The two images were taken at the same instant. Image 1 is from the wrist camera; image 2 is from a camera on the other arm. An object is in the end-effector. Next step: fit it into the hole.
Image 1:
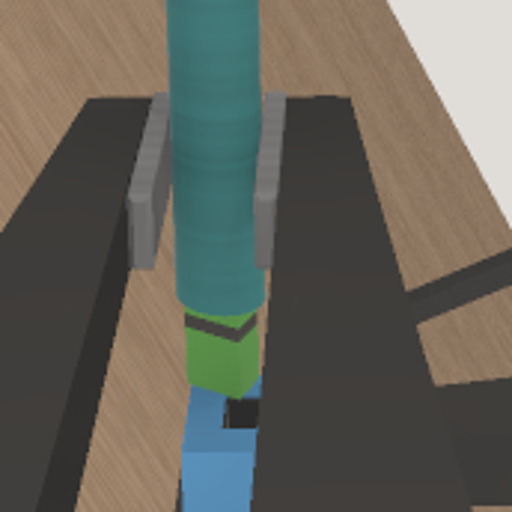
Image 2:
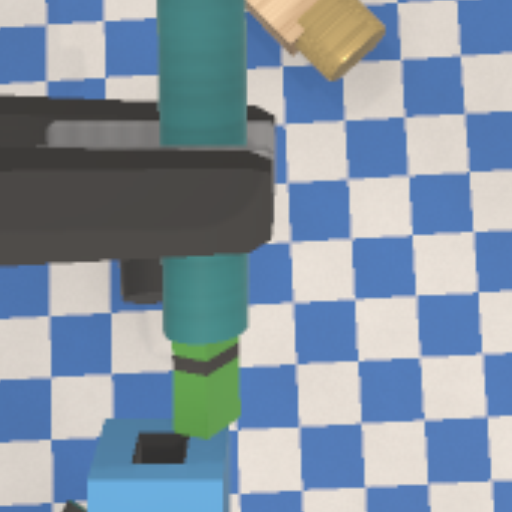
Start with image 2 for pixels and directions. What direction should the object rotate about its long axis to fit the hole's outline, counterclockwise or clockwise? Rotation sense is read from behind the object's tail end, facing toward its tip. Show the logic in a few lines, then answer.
Across its tip, its midline runs from [191, 422] to [224, 429]
Matched to the hole, that would run from [188, 425] to [226, 425]
So it's rolled about 28° clockwise
Answer: counterclockwise
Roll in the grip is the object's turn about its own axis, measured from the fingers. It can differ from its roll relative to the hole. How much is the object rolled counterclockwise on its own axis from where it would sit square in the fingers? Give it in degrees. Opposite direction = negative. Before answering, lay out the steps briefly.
Across its tip, its midline runs from [191, 422] to [224, 429]
Square in the fingers, that would run from [188, 425] to [226, 425]
So it's rolled about 28° clockwise
Answer: -28
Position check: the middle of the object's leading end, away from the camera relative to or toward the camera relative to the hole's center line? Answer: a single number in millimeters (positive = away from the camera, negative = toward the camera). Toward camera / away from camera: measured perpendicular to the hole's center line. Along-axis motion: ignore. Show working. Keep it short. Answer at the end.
Image 2: tip at [207, 425], hole at [161, 448]
Image 1: tip at [223, 382], hole at [262, 412]
Let g be the gap along the axis, d the offset away from image 2's camera, and s the offset to the right in image 2
s ≈ 3.8 mm
In image 2 it looks 1.7 mm out along the axis: 0.92 g + 0.39 d - 0.01 s = 1.7
In image 1 it looks -3.3 mm across the axis (right is positive): -1.0 d - 0.01 s = -3.3
Solving: g = 0.5 mm, d = 3.3 mm
Answer: 3.3
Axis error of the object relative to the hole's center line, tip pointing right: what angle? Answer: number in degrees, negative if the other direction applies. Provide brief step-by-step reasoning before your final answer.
Tip at [207, 425]
30 mm back along its center line: [202, 66]
If it were straight, that would be at [202, 66]
The difference has a component of 0.0 px left
At about 12.79 px/mm, that's 0.0 / 12.79 = 0.0 mm
Its tail end leans asin(0.0 / 30) = 0° that way
Answer: 0
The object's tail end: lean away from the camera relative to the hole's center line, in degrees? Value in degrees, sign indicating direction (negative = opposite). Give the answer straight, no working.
0
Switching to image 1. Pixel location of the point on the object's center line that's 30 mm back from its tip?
[213, 56]
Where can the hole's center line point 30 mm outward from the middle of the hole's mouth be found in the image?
[254, 79]
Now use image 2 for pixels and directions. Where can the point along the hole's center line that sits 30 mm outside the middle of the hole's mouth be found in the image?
[153, 81]
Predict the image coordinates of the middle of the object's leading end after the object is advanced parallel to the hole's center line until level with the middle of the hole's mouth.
[207, 431]
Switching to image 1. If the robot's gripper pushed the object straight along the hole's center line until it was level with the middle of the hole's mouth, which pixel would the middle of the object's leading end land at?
[223, 387]
